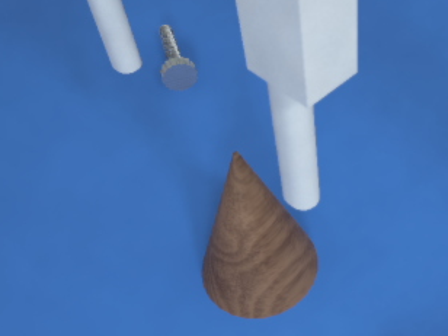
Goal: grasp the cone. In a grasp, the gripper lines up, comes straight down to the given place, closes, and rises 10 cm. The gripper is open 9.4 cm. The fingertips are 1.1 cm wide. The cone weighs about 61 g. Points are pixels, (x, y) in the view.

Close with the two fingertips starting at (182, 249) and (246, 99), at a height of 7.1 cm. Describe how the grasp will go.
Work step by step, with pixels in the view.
Way in: clear.
Between the pads: nothing. They close 0.1 cm to the side of it.
Answer: The fingers miss it, and close on air.
